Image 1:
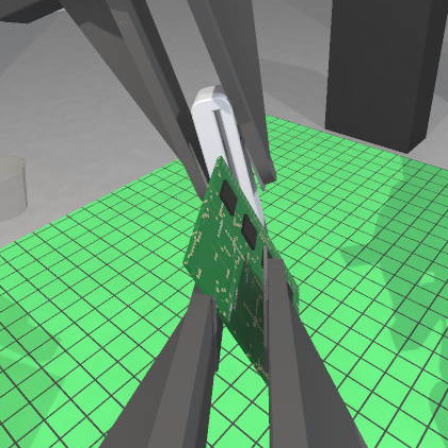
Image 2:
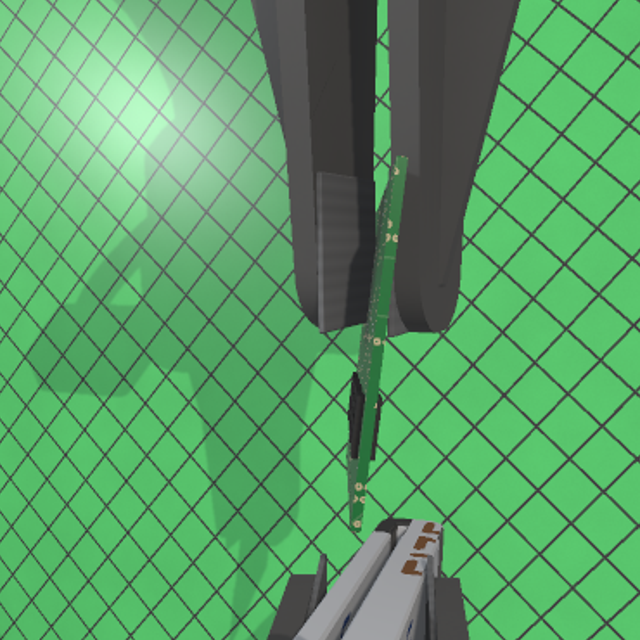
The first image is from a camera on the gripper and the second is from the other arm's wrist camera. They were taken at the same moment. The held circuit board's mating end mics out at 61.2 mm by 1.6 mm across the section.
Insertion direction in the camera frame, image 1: [0.03, -0.41, 0.91]
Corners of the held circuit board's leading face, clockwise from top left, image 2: (346, 456), (353, 457), (360, 531), (349, 530)
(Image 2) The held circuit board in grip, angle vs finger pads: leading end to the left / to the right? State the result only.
Left
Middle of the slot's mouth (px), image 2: (373, 570)
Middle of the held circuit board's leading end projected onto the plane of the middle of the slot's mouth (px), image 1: (261, 209)
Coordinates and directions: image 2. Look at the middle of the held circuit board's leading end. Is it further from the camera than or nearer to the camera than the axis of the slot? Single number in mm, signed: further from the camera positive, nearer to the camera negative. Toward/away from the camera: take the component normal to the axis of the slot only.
11.4
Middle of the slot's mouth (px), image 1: (237, 188)
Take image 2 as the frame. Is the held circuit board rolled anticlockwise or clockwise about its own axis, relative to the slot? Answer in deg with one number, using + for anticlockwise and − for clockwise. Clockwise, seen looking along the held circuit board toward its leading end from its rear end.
14
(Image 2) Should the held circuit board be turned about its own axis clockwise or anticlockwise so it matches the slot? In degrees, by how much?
Clockwise, 14°
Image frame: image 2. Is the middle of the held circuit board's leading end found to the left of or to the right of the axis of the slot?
Left
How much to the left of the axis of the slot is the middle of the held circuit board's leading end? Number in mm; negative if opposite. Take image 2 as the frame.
4.5
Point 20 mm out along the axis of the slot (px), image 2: (378, 456)
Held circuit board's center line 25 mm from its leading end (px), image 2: (368, 352)
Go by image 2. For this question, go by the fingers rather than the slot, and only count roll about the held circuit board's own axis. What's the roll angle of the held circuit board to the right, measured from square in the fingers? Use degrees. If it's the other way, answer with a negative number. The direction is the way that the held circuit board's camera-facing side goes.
26
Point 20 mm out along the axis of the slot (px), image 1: (234, 217)
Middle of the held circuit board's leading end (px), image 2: (351, 486)
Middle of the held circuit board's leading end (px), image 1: (260, 226)
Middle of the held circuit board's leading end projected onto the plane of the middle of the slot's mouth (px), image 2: (349, 549)
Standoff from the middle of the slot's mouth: 11.9 mm
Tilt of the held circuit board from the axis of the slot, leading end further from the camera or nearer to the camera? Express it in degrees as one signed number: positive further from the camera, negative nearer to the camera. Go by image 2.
-1
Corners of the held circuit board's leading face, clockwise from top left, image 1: (218, 159), (223, 157), (297, 285), (294, 286)
